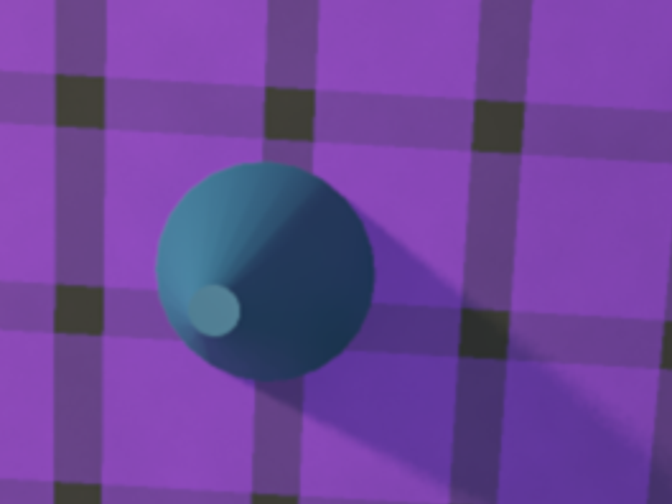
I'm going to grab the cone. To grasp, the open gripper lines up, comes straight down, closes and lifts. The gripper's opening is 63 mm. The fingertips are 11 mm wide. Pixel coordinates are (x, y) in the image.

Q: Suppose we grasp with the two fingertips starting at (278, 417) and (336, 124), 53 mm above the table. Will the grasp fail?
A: Yes.
